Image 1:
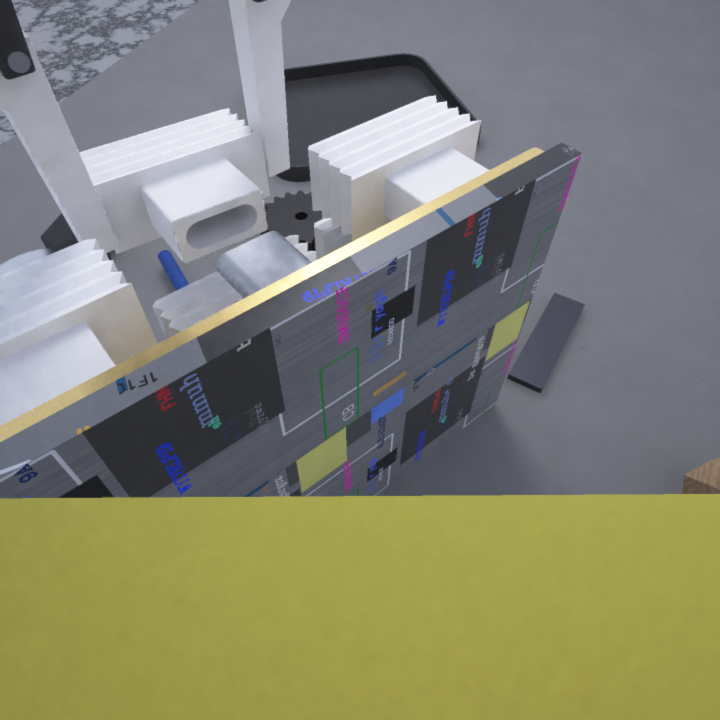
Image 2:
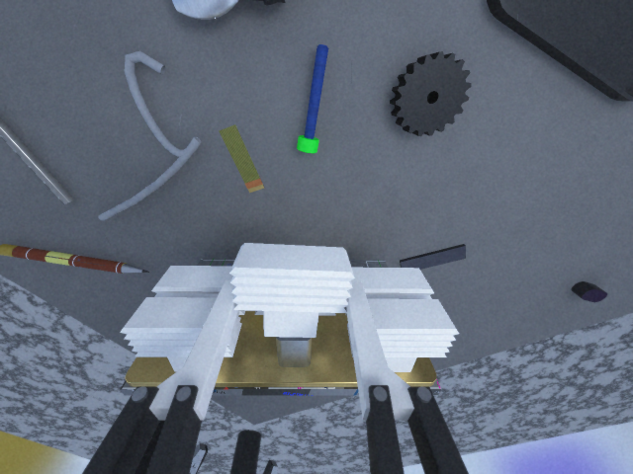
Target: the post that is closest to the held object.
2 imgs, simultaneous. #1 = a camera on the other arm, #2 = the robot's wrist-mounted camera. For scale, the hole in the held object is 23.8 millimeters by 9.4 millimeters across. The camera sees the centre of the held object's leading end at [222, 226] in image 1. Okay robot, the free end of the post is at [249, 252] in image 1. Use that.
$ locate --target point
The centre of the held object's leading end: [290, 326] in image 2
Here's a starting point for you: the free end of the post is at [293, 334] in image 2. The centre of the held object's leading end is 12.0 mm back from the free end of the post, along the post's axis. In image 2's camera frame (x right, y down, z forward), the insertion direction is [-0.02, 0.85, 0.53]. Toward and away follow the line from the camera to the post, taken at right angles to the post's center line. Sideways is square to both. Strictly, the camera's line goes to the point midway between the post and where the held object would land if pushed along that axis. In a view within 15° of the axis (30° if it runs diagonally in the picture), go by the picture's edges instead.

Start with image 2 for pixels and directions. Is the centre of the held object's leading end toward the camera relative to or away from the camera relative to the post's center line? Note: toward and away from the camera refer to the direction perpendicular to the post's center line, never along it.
toward

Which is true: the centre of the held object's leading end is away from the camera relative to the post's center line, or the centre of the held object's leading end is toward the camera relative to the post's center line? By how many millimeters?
toward, 3 mm

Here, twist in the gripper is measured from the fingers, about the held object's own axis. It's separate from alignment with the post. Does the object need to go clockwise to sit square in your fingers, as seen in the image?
Yes

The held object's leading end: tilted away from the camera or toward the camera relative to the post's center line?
toward

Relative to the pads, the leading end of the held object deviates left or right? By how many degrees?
left, 4 degrees

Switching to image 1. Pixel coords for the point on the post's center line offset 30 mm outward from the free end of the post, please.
[200, 205]

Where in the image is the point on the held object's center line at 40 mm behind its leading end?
[170, 173]

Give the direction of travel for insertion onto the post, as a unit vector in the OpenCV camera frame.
[0.63, 0.61, -0.48]

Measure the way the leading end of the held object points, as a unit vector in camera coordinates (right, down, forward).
[0.59, 0.59, -0.55]

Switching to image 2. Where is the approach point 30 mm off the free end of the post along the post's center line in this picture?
[292, 301]

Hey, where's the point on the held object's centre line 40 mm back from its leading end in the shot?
[293, 272]

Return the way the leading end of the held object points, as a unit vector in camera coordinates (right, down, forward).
[-0.08, 0.88, 0.47]

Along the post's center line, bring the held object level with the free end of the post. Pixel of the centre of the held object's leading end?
[291, 339]

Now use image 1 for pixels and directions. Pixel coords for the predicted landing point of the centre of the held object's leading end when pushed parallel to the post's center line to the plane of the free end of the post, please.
[243, 246]

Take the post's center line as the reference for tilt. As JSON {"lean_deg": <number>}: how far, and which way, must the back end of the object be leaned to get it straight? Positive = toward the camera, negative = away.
{"lean_deg": 5}

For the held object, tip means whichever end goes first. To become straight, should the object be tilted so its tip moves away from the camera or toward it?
It should be tilted so its tip moves away from the camera.
